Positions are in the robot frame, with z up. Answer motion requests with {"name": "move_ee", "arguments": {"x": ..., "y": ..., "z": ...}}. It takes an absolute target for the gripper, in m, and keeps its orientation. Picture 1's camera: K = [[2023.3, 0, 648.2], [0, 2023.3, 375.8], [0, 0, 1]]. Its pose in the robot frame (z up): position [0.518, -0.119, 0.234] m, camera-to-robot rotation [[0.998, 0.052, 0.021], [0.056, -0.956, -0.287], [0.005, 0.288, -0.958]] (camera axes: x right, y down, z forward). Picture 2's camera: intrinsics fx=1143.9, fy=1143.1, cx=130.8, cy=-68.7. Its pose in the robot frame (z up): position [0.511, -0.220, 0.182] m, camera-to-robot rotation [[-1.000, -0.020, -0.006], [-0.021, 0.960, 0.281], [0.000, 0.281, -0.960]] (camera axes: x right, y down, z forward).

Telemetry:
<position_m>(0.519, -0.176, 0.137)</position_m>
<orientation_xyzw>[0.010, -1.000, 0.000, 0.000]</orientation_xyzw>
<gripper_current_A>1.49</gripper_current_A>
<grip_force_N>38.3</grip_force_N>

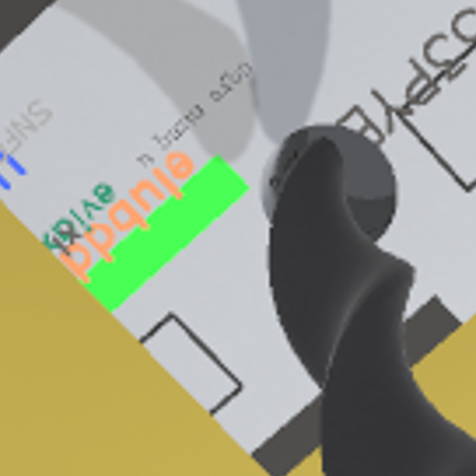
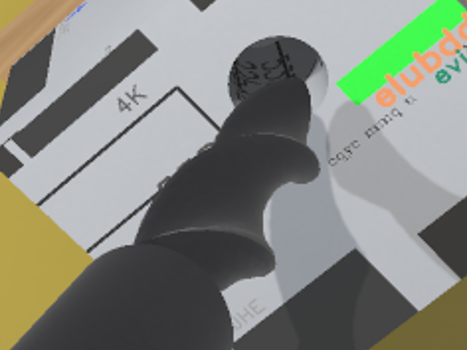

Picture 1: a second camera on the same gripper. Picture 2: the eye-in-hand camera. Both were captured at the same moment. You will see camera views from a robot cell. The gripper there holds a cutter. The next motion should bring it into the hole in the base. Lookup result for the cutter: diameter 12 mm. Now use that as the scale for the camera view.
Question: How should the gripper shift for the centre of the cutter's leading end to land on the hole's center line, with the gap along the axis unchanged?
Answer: {"name": "move_ee", "arguments": {"x": 0.519, "y": -0.177, "z": 0.137}}
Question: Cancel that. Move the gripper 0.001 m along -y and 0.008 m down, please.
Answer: {"name": "move_ee", "arguments": {"x": 0.519, "y": -0.177, "z": 0.129}}
